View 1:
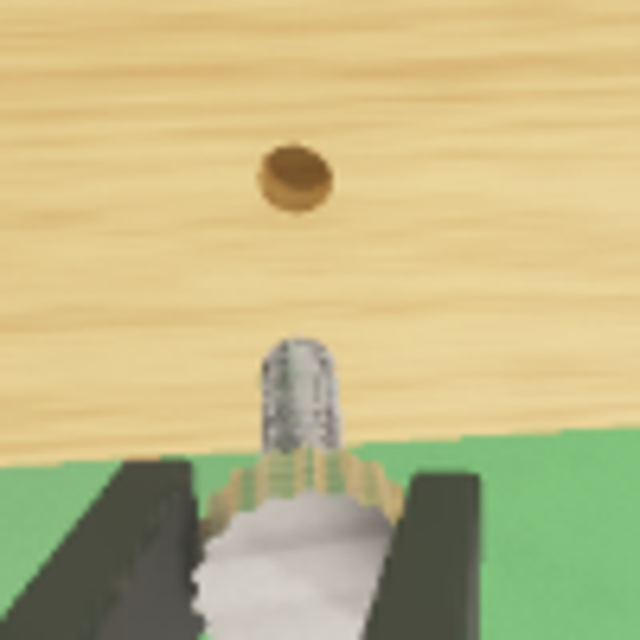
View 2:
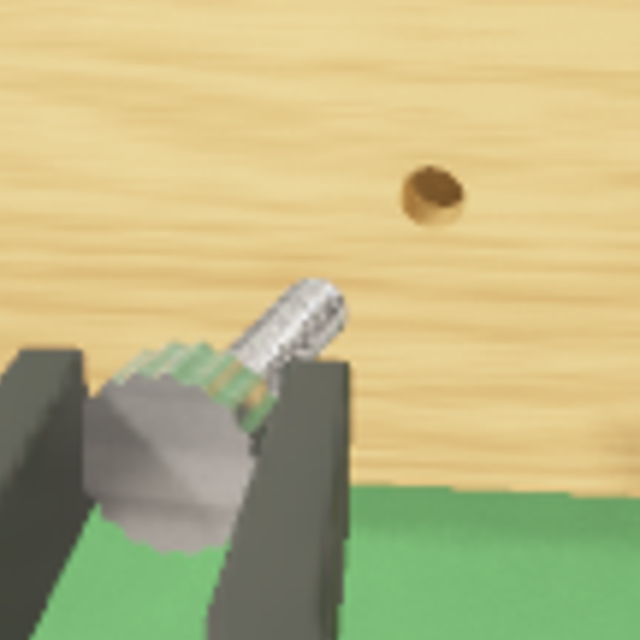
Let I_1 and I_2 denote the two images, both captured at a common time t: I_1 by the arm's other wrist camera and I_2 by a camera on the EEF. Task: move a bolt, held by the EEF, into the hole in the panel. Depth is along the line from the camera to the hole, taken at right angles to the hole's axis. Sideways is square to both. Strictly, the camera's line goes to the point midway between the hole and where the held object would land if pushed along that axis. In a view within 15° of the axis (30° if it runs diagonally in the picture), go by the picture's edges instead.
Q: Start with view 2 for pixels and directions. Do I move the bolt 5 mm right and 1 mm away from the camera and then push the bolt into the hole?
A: Not yet. Tilt the bolt's back end 7° right, pivoting on its tip. Then make that move, and push it straight in.
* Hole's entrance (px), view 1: (295, 179)
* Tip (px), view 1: (298, 367)
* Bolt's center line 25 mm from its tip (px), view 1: (307, 553)
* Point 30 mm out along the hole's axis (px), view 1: (253, 319)
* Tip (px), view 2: (317, 307)
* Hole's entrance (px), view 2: (432, 198)
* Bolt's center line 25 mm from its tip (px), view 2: (186, 443)
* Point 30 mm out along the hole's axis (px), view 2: (368, 323)
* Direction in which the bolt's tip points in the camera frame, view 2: [0.21, -0.27, 0.94]
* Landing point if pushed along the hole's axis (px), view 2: (398, 171)
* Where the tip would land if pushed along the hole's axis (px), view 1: (336, 205)

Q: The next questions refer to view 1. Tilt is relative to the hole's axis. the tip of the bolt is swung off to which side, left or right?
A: left

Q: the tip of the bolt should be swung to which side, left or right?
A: right
